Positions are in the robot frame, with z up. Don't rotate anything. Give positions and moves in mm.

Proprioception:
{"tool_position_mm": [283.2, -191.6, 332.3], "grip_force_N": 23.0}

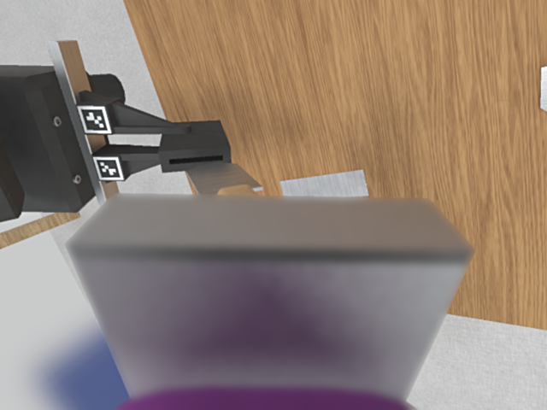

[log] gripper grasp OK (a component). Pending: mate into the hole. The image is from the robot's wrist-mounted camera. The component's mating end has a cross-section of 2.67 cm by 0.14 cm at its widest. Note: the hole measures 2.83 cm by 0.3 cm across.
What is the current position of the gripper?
[283.2, -191.6, 332.3]
